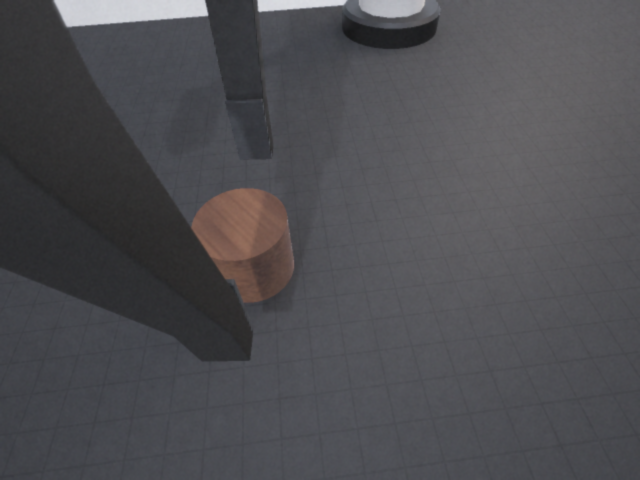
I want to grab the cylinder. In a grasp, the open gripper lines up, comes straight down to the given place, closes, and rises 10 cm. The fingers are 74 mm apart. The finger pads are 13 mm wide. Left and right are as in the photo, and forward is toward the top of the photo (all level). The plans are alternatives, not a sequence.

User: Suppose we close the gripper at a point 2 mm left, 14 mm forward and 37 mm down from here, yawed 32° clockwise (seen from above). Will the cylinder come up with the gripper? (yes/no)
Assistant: yes

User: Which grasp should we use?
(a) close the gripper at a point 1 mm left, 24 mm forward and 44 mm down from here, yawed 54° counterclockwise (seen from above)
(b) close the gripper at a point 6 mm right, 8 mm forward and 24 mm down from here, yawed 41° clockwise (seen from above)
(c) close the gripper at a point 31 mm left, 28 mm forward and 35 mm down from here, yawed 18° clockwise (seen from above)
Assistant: (a)

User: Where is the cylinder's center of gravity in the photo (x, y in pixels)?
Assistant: (247, 245)

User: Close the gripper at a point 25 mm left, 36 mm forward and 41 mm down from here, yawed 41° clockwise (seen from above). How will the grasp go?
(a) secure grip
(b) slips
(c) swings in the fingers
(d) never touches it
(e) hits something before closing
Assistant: b

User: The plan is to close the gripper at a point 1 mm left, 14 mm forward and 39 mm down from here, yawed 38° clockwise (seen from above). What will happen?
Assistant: It's held firmly, and lifts cleanly.

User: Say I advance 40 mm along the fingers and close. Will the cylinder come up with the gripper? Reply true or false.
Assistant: false

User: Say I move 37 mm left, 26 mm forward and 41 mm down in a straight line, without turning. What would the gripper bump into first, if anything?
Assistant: Nothing

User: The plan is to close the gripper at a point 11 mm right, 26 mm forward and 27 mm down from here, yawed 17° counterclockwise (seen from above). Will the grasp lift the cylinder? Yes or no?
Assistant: No

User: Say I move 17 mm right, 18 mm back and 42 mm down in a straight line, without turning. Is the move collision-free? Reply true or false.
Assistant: false

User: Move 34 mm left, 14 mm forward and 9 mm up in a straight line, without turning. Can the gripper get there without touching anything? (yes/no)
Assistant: yes

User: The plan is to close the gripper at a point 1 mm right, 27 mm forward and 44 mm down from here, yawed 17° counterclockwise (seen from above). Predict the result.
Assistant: It's held firmly, and lifts cleanly.

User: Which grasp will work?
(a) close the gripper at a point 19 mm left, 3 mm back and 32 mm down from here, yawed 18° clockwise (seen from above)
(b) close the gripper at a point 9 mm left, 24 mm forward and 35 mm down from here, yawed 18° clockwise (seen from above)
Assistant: (b)

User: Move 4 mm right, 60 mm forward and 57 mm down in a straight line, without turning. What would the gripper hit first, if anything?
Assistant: The cylinder

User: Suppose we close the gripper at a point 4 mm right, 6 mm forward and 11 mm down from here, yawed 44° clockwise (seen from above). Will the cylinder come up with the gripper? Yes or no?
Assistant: No
